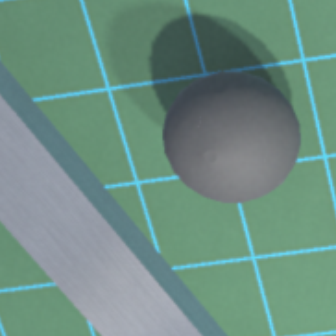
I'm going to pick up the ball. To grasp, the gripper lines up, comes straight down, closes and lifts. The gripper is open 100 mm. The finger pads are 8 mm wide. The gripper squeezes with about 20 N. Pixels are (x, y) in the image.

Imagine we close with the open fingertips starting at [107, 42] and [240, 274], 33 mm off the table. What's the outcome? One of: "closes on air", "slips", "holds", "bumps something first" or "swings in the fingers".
slips
